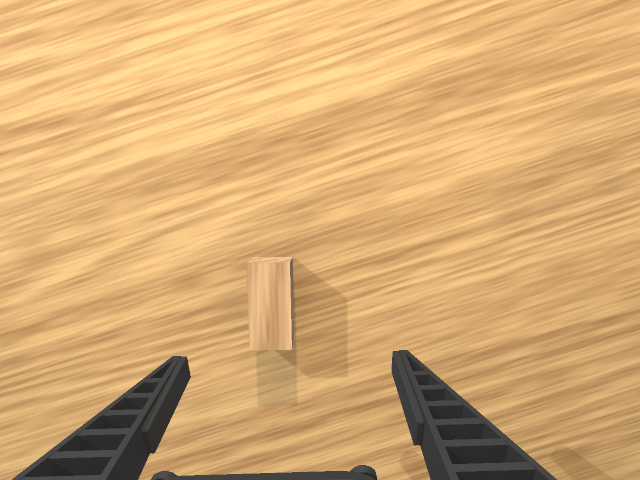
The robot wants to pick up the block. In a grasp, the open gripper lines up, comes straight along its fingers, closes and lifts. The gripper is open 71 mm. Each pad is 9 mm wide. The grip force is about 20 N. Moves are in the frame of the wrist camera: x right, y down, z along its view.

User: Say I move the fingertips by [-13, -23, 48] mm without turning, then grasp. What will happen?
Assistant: It's held firmly, and lifts cleanly.
